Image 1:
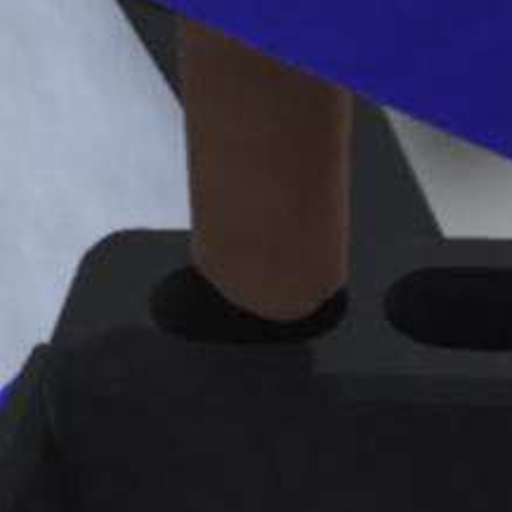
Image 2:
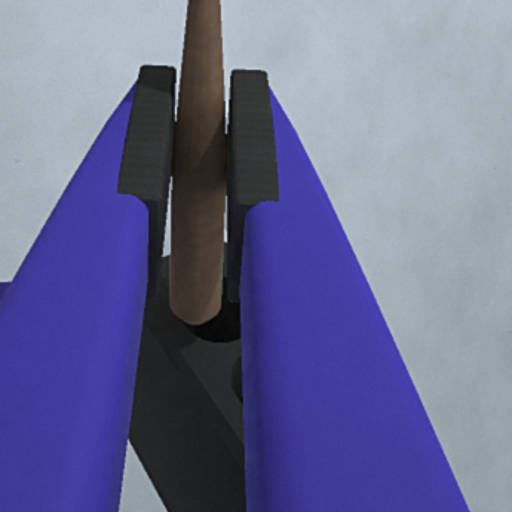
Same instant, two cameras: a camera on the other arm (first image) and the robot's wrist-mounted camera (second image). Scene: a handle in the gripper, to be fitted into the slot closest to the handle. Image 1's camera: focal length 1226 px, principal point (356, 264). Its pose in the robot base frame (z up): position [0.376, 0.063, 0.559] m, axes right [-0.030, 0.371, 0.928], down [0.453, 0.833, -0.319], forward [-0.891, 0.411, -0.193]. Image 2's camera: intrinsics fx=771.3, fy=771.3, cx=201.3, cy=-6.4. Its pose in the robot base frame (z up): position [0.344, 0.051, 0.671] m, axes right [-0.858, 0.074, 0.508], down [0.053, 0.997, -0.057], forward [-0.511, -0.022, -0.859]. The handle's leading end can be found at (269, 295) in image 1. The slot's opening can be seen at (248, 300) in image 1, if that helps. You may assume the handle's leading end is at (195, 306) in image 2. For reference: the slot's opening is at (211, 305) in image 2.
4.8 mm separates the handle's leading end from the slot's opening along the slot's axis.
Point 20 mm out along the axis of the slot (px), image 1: (243, 135)
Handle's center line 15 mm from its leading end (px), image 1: (266, 168)
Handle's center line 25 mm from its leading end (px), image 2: (198, 210)
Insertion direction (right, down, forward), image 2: [-0.04, 0.93, 0.37]
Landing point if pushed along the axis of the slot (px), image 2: (194, 323)
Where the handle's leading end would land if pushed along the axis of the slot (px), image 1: (270, 333)
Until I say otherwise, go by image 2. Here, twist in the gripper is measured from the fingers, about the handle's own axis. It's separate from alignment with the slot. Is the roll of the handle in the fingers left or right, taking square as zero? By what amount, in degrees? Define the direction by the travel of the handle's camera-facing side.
0.0°
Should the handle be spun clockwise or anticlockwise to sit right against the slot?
anticlockwise
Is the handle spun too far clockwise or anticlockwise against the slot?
clockwise
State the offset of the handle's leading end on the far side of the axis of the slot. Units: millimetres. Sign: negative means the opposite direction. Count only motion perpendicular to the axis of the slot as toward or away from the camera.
-6
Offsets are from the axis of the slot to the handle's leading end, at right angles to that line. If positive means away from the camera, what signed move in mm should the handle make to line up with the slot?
+6 mm
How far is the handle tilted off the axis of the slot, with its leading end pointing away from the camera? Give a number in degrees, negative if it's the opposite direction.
0.7
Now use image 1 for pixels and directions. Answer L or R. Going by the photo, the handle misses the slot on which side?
R
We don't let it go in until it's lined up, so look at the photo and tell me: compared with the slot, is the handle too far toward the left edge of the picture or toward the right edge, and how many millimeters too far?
Toward the right edge, 2 mm
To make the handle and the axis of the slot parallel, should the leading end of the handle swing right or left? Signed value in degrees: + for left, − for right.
0.0
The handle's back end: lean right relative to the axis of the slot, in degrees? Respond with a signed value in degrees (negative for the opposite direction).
0.0
